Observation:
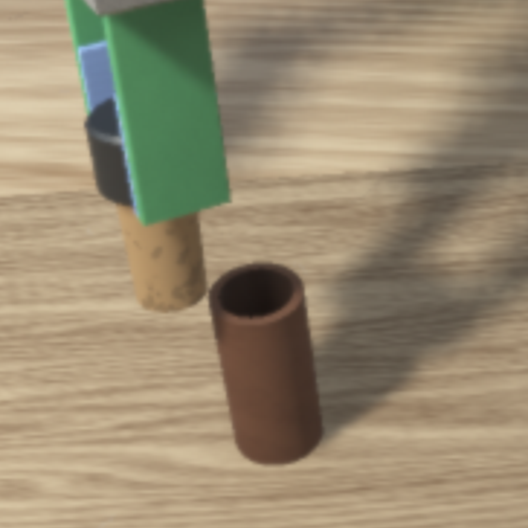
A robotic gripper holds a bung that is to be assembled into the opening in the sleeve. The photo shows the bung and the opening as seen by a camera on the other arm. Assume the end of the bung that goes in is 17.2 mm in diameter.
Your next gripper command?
Tilt the bung's upper end 6° to the near side, pivoting on its leading end. Shift the bung 0.0189 m right and 0.0038 m to the far side. Then guide it straight in.
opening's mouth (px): [256, 293]
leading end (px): [172, 292]
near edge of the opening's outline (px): [261, 317]
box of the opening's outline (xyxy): [218, 268, 293, 318]
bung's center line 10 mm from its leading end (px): [165, 255]
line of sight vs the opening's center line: 50°
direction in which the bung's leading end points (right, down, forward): [0.04, 0.82, 0.56]
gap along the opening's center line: 0.0079 m
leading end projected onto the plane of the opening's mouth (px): [177, 318]
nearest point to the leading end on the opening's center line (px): [251, 267]
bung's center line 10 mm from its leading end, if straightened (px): [164, 258]
